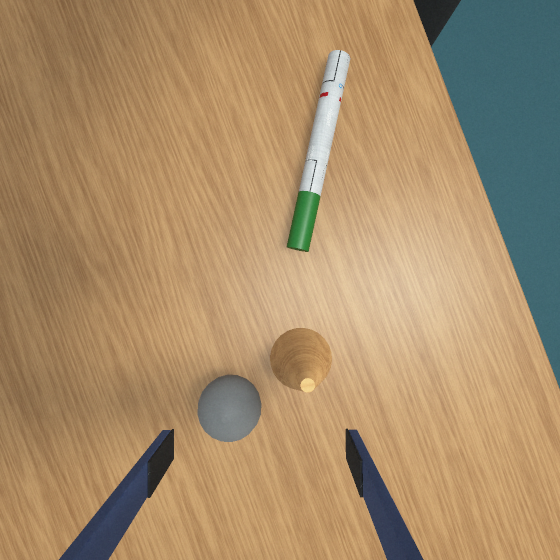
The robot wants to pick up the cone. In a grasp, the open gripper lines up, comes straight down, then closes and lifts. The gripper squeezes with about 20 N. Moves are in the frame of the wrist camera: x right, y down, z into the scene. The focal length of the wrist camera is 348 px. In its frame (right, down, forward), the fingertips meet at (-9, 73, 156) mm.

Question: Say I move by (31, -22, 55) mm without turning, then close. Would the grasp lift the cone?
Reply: Yes

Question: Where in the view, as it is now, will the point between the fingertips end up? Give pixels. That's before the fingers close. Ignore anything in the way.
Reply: (315, 365)

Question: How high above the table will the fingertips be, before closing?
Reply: 44 mm
